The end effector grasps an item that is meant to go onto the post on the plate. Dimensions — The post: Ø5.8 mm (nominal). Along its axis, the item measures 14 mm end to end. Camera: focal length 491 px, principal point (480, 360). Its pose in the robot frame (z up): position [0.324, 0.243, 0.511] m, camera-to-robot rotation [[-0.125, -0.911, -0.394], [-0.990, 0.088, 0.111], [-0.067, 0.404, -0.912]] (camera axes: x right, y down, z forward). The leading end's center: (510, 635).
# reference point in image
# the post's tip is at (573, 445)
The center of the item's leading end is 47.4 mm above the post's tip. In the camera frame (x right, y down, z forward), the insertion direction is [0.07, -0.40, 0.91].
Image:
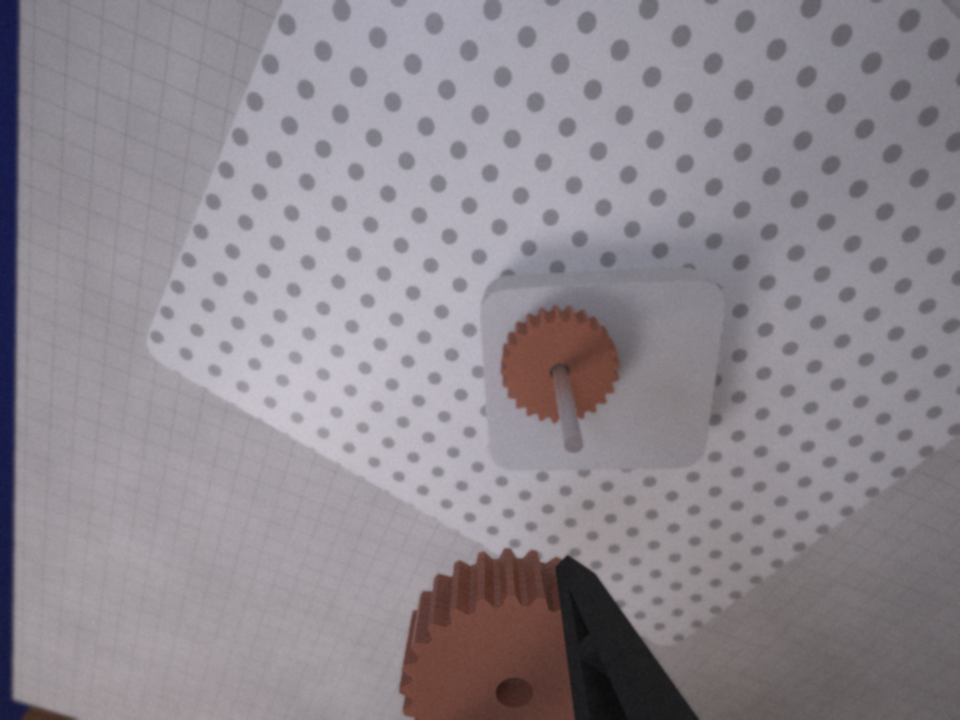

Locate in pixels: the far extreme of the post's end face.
(574, 453)
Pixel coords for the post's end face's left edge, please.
(564, 445)
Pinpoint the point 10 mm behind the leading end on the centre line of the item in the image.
(513, 673)
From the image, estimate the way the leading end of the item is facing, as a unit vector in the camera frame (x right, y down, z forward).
[0.00, -0.26, 0.97]
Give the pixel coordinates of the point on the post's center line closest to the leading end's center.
(598, 571)
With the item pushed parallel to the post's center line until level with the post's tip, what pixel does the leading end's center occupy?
(511, 499)
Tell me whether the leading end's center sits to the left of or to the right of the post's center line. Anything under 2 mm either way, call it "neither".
left
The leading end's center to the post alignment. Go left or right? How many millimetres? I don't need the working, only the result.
right, 20.2 mm
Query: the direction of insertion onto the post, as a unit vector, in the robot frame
[0.00, 0.00, -1.00]
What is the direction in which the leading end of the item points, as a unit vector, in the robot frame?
[-0.15, 0.08, -0.99]
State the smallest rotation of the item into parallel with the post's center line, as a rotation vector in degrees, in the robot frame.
[-5, -9, 0]
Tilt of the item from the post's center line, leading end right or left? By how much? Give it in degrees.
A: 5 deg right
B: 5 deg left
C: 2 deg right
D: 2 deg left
B
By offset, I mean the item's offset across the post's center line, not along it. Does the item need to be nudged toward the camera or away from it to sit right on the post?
Toward it
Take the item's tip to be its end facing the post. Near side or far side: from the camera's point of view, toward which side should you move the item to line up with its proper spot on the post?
Near side
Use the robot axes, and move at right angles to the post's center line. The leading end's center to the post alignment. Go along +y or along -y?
-y
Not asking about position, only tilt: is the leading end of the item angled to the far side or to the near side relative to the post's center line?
far side
